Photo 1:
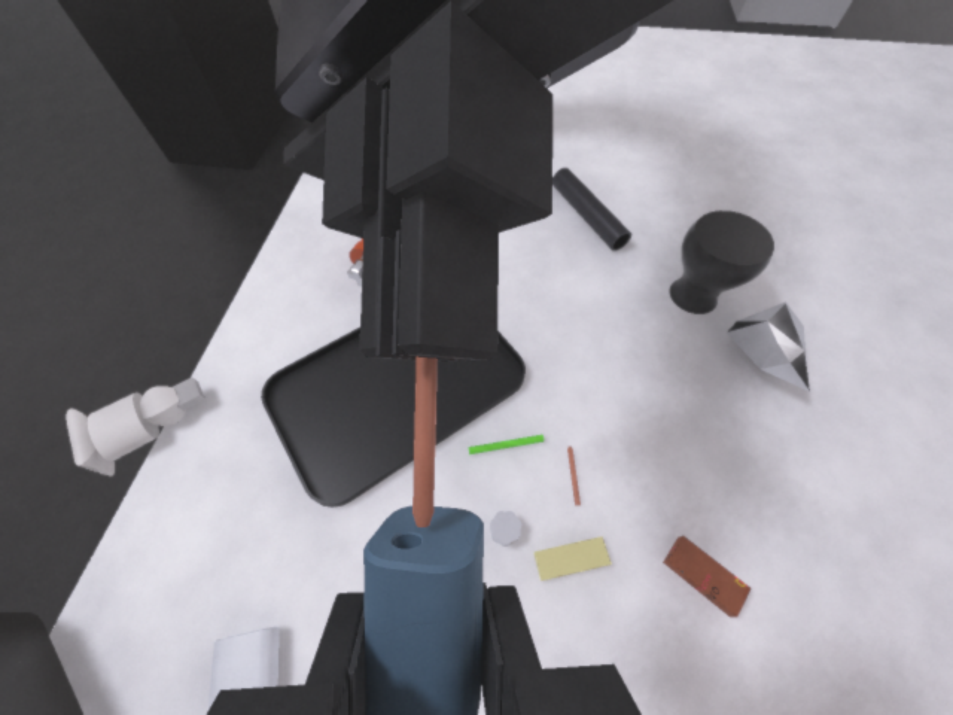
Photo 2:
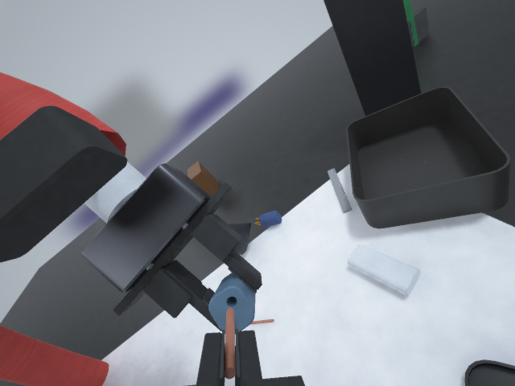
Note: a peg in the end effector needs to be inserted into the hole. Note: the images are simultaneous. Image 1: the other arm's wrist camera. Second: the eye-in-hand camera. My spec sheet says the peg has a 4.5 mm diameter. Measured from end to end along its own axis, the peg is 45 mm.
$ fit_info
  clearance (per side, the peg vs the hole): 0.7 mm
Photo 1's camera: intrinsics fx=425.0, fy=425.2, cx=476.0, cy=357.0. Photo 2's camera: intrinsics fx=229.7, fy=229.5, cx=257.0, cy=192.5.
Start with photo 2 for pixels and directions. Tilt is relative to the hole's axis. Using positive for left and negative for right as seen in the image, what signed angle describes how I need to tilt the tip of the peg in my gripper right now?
-9°
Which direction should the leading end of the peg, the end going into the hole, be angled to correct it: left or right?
right
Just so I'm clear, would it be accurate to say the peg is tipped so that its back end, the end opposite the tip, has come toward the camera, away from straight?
No
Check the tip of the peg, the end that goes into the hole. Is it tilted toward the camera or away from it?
Toward the camera
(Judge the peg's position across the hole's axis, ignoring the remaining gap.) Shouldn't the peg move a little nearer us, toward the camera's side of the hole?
Yes
